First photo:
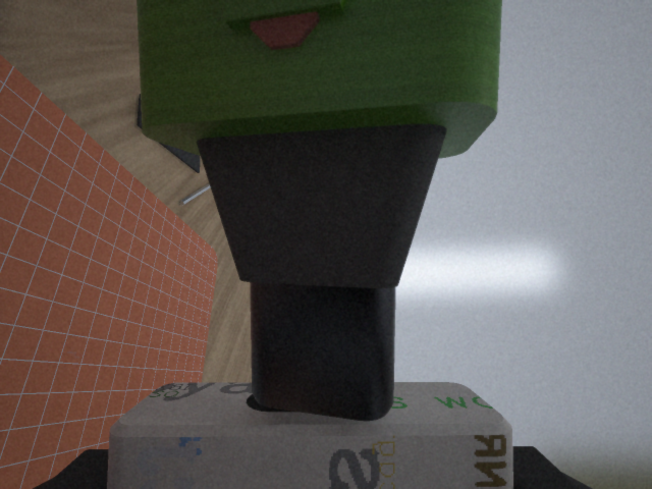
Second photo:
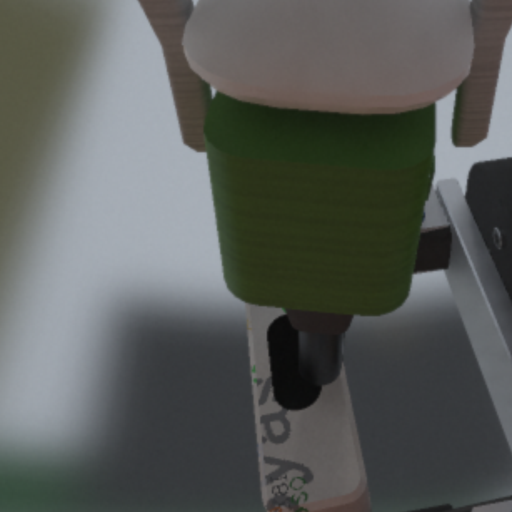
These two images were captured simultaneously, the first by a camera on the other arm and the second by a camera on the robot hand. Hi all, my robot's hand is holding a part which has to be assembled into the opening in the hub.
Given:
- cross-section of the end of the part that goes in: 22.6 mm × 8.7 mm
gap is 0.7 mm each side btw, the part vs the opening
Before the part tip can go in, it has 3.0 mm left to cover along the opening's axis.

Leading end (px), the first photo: (320, 398)
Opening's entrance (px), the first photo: (314, 398)
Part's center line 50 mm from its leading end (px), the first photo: (320, 68)
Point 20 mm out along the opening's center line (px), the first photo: (315, 287)
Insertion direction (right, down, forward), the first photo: [-0.01, 1.00, -0.05]
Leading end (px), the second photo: (323, 340)
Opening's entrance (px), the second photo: (293, 359)
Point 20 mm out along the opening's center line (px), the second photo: (277, 301)
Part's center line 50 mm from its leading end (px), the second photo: (329, 157)
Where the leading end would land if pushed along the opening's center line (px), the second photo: (325, 348)
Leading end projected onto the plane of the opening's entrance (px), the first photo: (320, 418)
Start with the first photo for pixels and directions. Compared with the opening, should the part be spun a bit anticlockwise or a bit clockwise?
anticlockwise
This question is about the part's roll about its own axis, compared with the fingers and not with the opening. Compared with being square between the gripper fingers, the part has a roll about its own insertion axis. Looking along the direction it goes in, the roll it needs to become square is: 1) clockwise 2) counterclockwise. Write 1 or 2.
2
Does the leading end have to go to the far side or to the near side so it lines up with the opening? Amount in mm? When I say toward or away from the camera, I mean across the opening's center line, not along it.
Far side, 7.1 mm
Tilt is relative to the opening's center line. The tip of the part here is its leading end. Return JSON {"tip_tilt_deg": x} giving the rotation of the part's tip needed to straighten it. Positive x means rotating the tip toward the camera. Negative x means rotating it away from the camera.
{"tip_tilt_deg": 8}
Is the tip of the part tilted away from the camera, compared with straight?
Yes
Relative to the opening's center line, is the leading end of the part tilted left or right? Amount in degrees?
Right, 1 degree
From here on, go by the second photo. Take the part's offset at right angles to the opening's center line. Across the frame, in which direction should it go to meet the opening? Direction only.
left
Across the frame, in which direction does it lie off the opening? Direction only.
right
